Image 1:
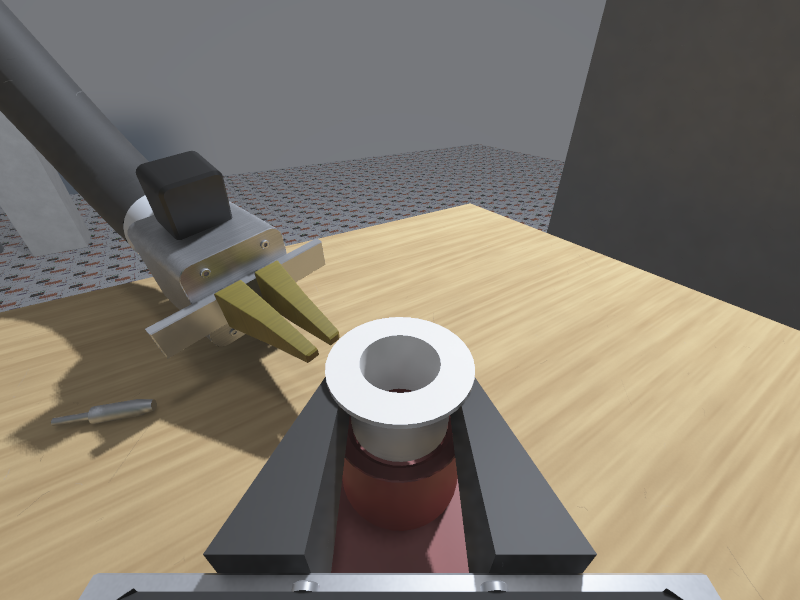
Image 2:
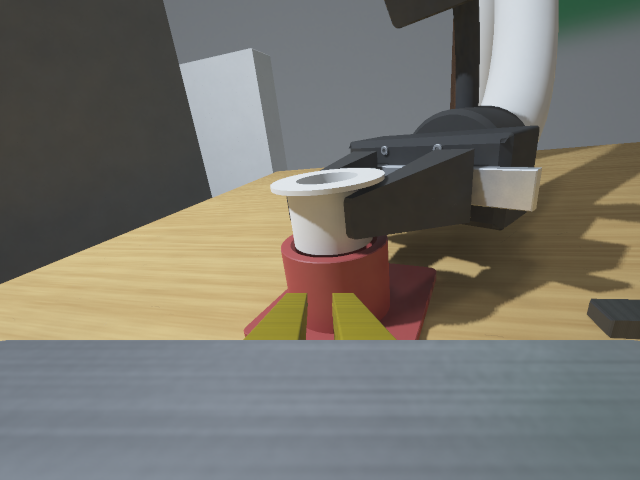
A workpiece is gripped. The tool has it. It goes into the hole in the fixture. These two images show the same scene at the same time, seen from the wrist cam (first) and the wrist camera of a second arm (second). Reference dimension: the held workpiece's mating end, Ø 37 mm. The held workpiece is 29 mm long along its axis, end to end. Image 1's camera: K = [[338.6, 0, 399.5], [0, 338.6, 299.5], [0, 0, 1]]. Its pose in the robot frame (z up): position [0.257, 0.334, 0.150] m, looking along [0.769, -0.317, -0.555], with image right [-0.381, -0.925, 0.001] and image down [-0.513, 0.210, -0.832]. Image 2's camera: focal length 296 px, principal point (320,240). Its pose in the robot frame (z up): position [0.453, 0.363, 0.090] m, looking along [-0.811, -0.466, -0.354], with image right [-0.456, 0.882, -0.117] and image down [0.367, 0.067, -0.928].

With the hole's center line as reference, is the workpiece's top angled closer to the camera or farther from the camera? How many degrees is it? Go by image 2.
0 deg

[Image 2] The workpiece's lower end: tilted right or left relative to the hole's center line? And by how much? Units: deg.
0 deg

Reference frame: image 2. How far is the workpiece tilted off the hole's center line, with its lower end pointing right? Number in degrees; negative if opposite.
0
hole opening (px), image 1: (399,416)
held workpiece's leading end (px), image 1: (399,416)
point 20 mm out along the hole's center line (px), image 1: (400,380)
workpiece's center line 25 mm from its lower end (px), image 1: (400,369)
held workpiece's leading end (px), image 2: (333,238)
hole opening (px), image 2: (333,239)
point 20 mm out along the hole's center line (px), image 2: (328,198)
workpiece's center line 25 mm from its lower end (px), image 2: (327,186)
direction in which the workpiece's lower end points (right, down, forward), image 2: [0.12, 0.93, 0.35]
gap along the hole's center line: 0.2 mm
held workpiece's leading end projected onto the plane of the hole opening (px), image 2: (333,239)
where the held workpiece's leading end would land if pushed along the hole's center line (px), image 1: (399,416)
